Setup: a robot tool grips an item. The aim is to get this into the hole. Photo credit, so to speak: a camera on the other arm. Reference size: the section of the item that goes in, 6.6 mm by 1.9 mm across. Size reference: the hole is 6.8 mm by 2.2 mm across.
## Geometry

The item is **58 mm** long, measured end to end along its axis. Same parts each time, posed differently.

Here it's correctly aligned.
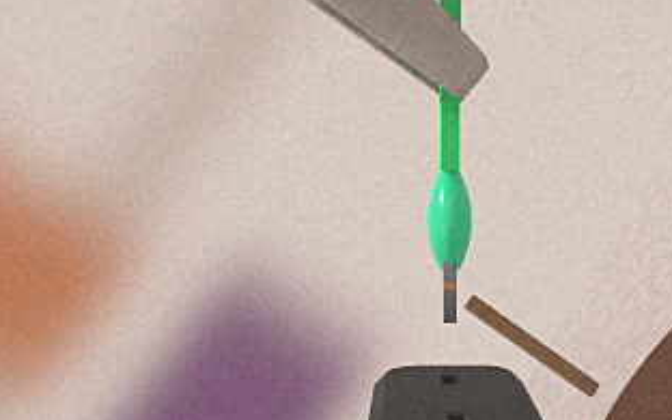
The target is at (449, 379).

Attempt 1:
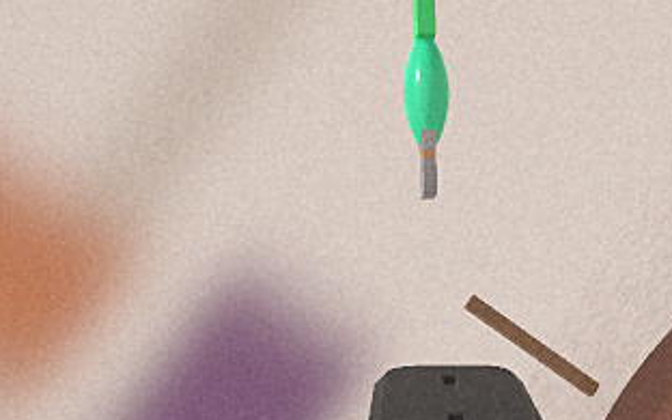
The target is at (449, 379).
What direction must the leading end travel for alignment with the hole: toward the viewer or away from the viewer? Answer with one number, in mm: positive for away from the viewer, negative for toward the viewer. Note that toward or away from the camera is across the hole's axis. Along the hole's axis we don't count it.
3
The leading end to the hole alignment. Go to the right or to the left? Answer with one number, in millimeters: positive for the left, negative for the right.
-3
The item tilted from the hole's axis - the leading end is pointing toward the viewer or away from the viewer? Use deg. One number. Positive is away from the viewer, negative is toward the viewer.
-9
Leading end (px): (429, 196)
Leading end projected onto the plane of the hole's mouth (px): (429, 383)
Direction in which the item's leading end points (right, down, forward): [0.03, 1.00, 0.00]

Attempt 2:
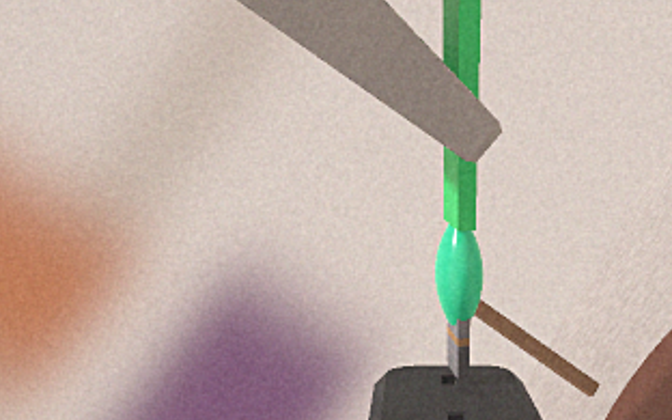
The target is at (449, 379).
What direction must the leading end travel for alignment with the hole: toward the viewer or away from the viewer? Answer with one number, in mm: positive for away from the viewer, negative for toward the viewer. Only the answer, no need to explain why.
1
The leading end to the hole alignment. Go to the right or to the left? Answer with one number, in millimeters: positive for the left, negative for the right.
1
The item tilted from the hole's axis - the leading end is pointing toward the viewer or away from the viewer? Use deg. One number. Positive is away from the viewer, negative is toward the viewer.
9
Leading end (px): (458, 370)
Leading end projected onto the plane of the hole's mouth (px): (458, 381)
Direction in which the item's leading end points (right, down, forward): [-0.02, 0.95, 0.31]

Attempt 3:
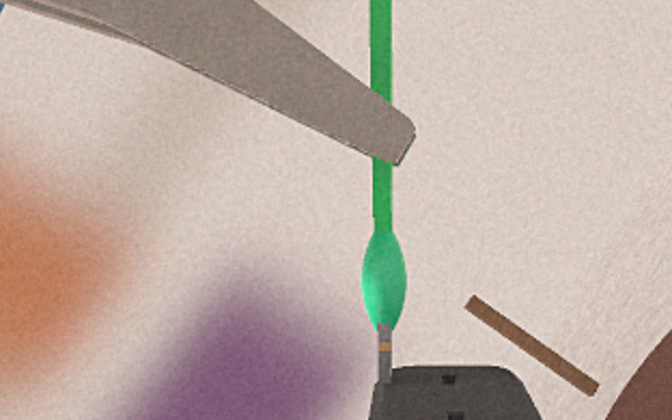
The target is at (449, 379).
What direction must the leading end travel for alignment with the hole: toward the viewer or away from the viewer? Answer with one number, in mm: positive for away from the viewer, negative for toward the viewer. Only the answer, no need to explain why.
0
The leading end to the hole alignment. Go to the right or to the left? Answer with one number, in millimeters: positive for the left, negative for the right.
-10
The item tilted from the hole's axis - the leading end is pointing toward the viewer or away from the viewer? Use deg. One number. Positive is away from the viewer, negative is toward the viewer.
0
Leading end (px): (385, 379)
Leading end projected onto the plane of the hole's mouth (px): (385, 380)
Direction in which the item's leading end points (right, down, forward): [-0.01, 0.99, 0.16]
